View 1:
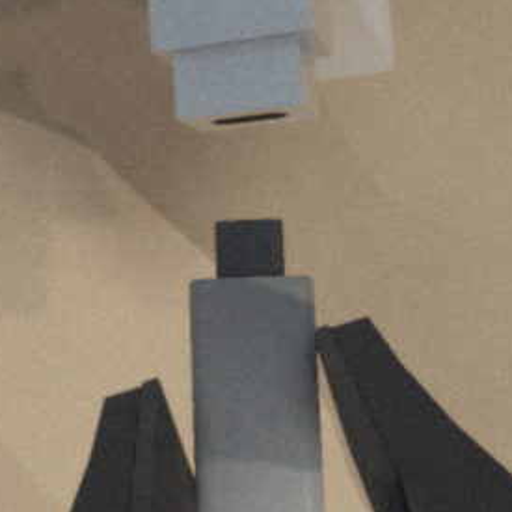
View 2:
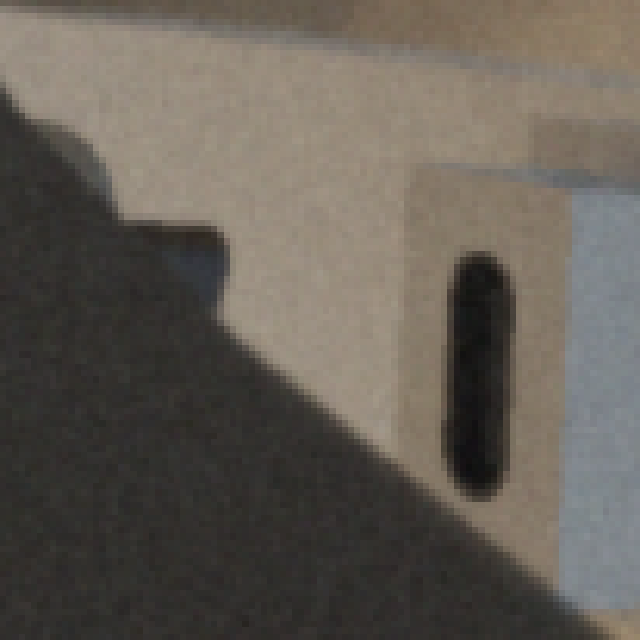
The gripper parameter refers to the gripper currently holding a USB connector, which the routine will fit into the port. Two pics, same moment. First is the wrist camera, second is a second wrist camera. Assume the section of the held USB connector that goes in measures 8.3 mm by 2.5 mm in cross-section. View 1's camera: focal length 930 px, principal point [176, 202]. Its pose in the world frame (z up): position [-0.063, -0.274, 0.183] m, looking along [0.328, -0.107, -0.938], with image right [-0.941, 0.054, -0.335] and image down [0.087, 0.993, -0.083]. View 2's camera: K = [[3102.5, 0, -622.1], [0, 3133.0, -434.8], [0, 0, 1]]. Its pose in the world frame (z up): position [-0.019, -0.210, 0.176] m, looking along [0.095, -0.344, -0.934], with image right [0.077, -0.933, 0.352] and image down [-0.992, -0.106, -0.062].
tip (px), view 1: [248, 220]
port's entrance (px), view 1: [249, 118]
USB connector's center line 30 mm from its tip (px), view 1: [258, 474]
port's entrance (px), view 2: [478, 375]
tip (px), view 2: [198, 330]
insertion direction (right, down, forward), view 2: [0.93, 0.10, 0.34]
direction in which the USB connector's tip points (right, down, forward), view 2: [0.92, 0.12, 0.37]
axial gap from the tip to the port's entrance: 12 mm
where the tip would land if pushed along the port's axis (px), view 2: [458, 336]
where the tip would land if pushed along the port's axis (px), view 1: [241, 121]

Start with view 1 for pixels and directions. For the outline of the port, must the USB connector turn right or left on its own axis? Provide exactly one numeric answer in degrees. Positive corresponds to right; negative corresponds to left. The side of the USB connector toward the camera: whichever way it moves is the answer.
-13.4

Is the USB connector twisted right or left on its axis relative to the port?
right

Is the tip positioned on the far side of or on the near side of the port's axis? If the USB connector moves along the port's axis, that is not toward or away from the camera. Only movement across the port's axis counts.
far side

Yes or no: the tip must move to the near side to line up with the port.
yes

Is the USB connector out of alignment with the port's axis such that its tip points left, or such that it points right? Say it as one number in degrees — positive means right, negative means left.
+1.5
